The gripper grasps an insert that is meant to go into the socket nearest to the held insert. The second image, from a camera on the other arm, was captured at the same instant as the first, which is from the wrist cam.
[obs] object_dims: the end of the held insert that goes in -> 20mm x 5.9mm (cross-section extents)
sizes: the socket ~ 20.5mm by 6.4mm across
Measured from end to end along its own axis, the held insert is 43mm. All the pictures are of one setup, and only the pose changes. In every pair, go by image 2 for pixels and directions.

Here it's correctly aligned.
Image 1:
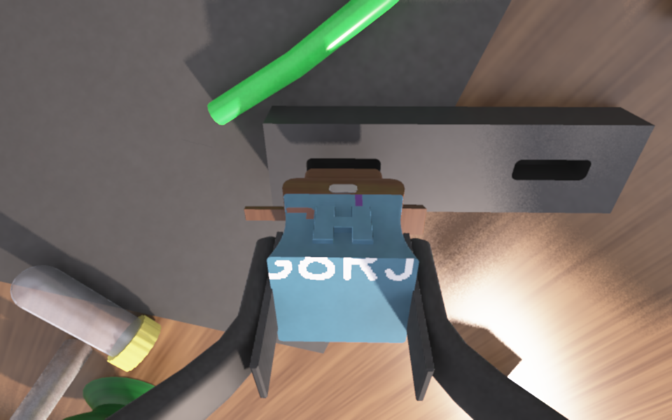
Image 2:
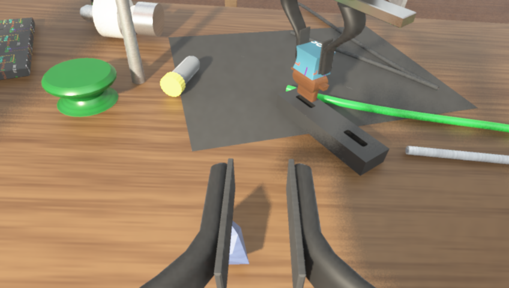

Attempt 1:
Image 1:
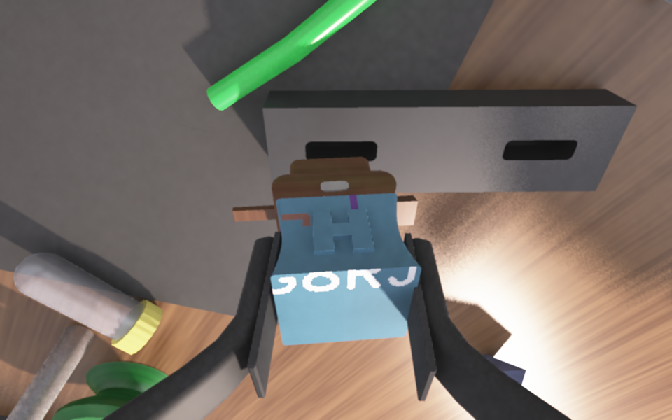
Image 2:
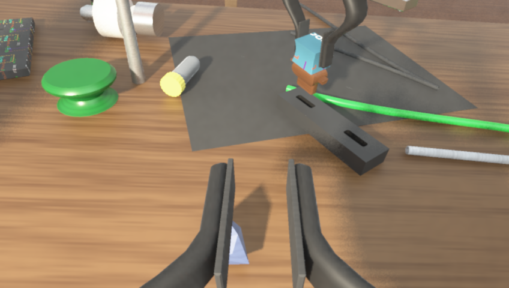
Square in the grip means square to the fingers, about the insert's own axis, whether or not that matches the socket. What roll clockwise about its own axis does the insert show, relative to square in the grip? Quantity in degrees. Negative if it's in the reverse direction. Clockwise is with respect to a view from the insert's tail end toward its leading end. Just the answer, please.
0.3
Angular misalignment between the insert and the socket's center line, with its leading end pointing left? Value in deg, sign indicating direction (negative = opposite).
-0.1
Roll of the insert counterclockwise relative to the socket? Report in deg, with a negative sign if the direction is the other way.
0.0
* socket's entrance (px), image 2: (305, 101)
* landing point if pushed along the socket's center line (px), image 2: (303, 99)
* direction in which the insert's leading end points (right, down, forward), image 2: [-0.03, 0.67, 0.74]

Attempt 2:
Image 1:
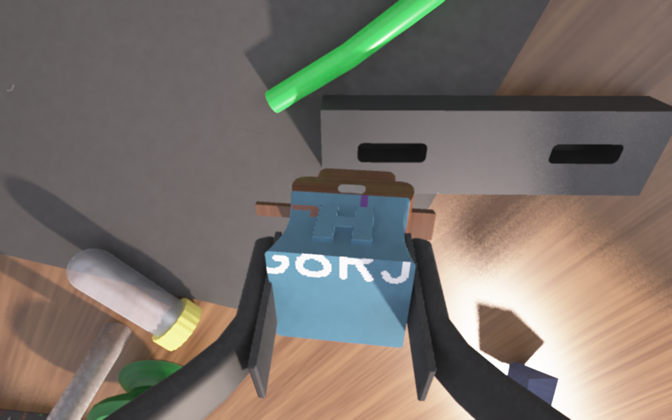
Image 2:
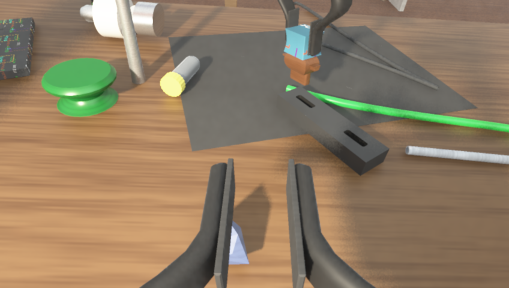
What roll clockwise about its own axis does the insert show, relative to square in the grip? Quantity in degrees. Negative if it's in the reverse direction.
0.0
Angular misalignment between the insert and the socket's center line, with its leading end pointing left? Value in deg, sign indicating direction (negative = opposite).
-3.9
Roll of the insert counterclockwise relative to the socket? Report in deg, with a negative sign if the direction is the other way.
0.0
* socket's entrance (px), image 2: (305, 101)
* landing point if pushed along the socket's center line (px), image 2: (296, 95)
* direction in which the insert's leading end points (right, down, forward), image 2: [-0.01, 0.80, 0.60]

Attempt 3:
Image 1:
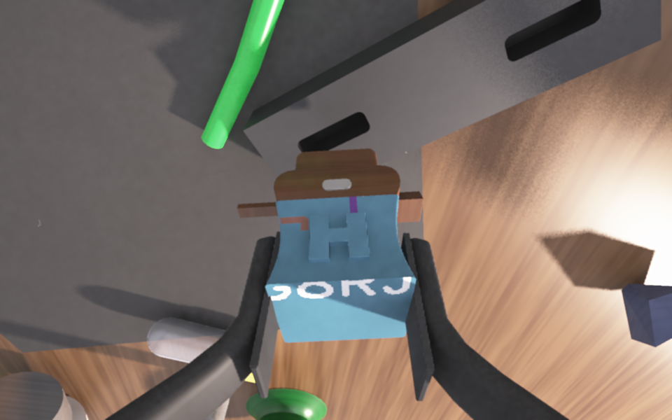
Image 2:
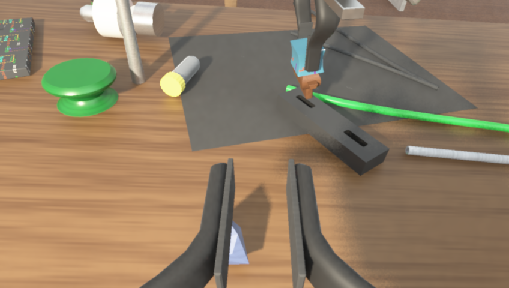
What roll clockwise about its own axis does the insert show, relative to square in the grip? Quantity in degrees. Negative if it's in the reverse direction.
-2.6
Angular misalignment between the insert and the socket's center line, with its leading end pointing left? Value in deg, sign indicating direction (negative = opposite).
-7.7
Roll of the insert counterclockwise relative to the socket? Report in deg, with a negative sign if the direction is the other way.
-25.1
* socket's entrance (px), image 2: (305, 101)
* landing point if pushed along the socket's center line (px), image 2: (303, 101)
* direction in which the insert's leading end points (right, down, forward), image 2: [0.09, 0.71, 0.70]

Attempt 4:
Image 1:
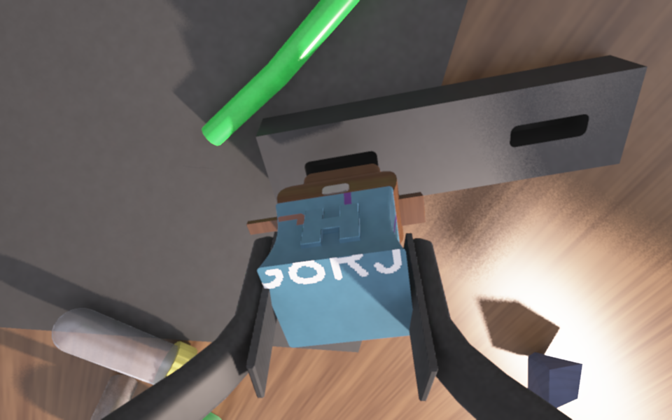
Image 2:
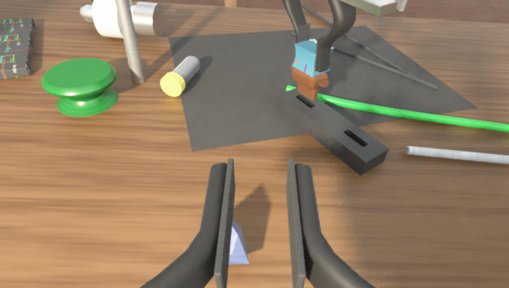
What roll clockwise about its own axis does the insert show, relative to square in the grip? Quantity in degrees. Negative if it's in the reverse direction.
-10.9
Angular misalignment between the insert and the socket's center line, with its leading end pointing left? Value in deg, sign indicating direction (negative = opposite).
-2.3
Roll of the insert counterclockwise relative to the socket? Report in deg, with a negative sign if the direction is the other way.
1.3
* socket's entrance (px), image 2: (305, 101)
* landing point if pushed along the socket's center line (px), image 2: (305, 101)
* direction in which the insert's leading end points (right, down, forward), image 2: [-0.03, 0.78, 0.63]

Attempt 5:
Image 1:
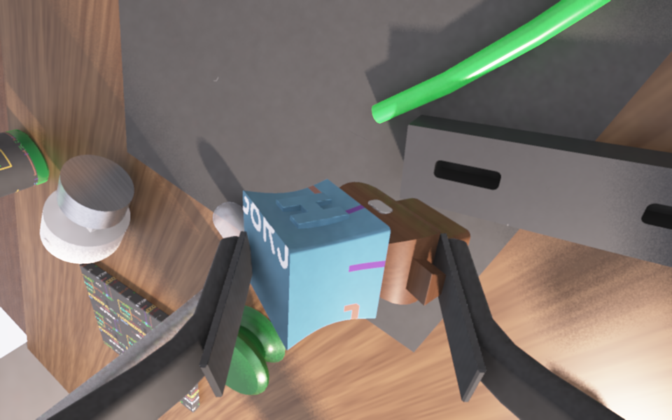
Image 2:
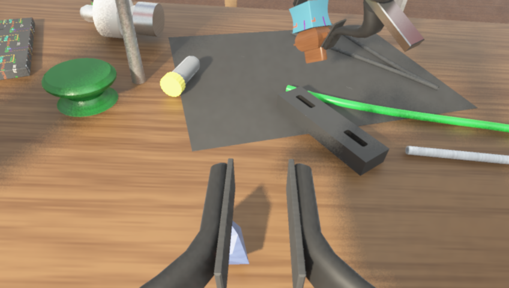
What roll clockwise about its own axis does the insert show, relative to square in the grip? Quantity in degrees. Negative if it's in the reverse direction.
9.0
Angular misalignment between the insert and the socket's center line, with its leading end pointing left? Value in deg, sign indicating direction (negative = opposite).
-20.0
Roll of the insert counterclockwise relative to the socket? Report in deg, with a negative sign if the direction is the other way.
-0.4
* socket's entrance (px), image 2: (305, 101)
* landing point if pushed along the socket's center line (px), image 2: (308, 101)
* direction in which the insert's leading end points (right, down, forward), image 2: [0.19, 0.96, 0.21]
